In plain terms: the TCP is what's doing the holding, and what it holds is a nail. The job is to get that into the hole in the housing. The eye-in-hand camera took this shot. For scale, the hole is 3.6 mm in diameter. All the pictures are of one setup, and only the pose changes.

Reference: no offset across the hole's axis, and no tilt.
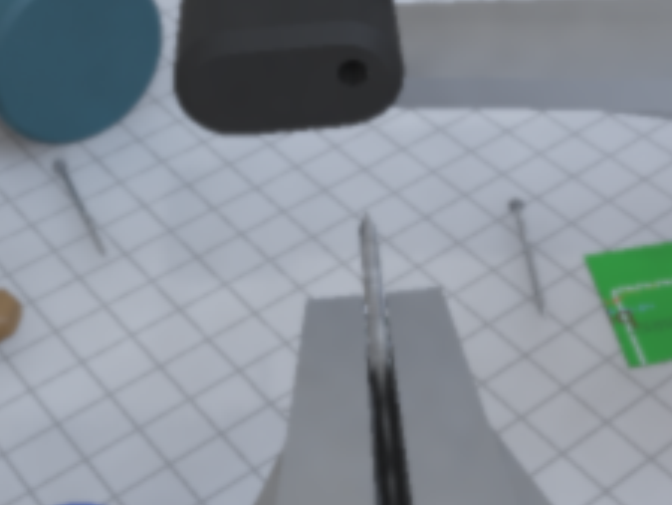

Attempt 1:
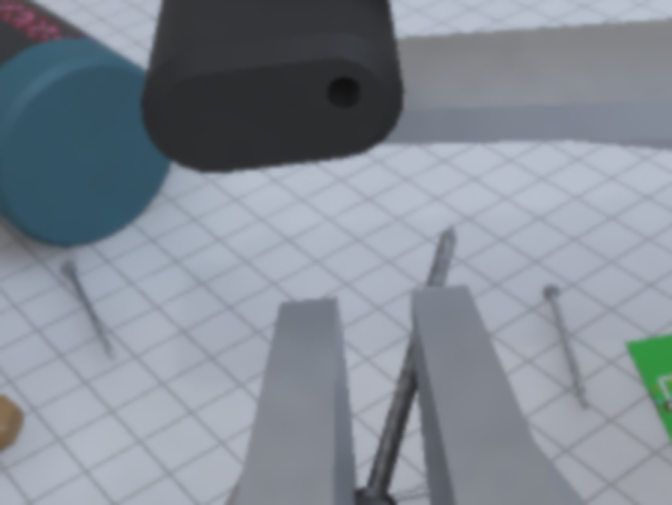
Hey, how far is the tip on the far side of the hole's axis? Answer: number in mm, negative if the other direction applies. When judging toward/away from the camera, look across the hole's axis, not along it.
12.2
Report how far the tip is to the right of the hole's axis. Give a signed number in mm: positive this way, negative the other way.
9.2
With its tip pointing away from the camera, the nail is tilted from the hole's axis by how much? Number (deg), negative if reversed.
0
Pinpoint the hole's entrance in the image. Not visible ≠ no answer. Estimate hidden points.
[344, 92]
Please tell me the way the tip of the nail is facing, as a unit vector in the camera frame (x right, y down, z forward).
[0.18, -0.57, 0.80]

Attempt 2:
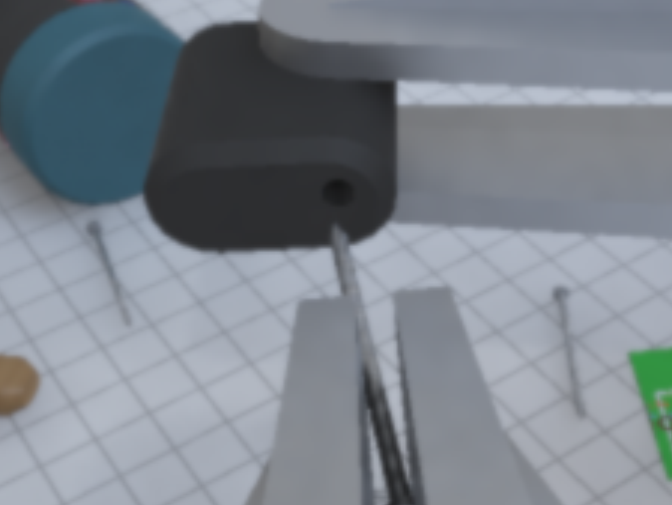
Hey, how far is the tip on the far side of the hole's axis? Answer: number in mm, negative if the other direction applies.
-1.0
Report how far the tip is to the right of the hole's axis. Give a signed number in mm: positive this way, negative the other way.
-0.2
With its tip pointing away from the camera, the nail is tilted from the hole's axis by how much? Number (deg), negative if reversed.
2
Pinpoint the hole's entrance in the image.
[338, 193]
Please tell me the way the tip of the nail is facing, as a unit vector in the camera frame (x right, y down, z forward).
[-0.19, -0.59, 0.78]

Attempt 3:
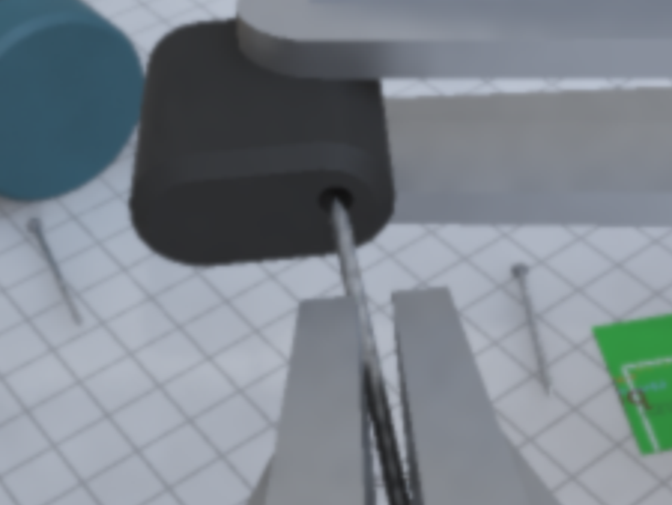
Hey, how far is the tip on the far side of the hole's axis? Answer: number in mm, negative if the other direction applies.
-1.3
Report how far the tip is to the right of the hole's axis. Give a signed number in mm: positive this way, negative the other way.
0.0
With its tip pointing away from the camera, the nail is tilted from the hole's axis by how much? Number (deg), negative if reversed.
-6
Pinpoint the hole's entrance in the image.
[335, 200]
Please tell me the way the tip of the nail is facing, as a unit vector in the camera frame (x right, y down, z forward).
[-0.19, -0.70, 0.69]

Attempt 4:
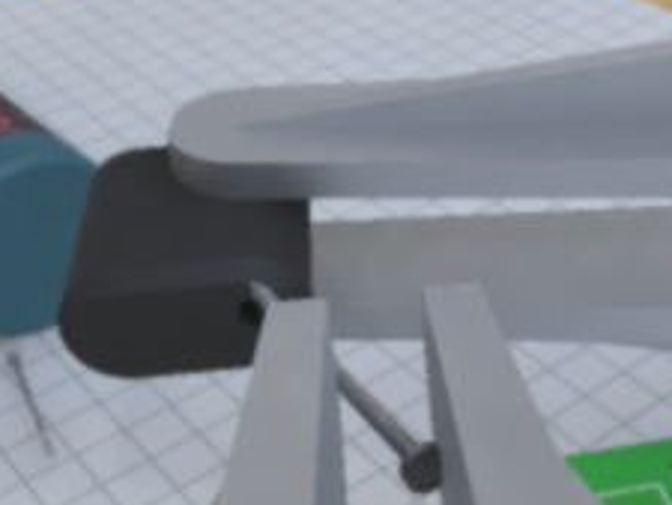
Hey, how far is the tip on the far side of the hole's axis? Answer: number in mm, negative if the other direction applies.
-5.6
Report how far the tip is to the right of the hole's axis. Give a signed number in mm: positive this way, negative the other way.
-0.5
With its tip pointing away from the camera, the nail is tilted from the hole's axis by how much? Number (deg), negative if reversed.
13
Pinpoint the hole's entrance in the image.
[254, 312]
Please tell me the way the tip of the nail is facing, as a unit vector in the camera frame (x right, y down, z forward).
[-0.44, -0.34, 0.83]

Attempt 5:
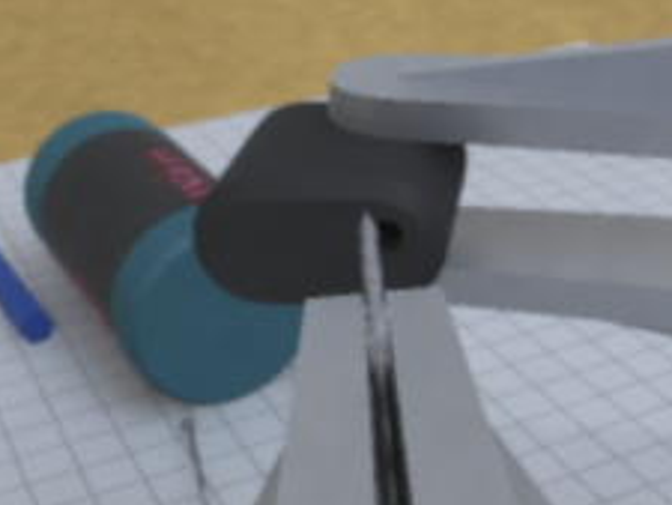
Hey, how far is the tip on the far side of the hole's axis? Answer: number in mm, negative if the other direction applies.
-2.3
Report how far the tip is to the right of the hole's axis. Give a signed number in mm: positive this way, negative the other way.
-2.8
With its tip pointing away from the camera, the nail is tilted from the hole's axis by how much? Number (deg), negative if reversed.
-12
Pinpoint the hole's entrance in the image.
[386, 236]
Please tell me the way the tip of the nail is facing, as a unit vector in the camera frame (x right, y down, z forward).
[-0.09, -0.64, 0.77]

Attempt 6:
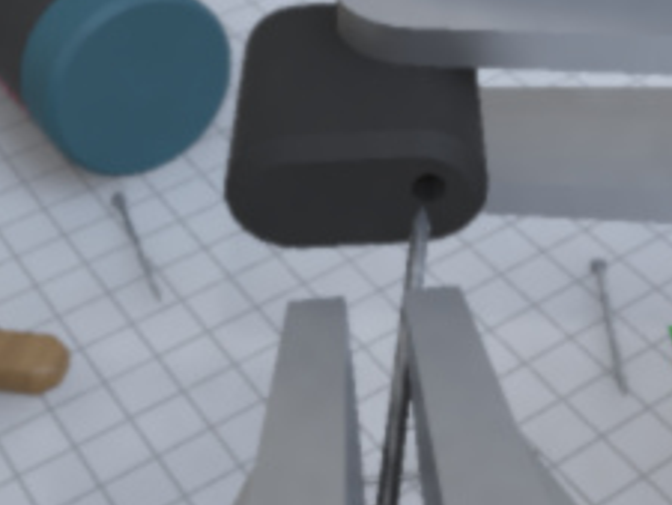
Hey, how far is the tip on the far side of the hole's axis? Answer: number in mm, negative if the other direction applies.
1.2
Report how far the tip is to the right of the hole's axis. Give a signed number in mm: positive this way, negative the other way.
-0.8
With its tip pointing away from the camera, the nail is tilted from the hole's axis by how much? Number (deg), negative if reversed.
0
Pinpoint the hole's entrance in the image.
[429, 187]
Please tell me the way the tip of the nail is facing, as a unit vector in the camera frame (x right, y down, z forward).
[0.08, -0.65, 0.76]

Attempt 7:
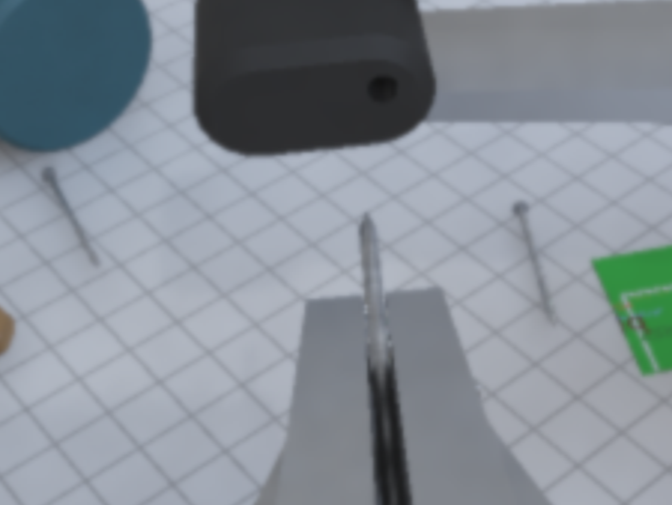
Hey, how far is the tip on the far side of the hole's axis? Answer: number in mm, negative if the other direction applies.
2.5
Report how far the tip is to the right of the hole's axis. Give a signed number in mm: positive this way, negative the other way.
-3.8
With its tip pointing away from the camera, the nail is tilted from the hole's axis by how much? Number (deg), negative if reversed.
1
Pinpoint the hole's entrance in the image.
[383, 89]
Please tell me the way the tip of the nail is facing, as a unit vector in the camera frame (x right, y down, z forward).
[-0.09, -0.64, 0.77]
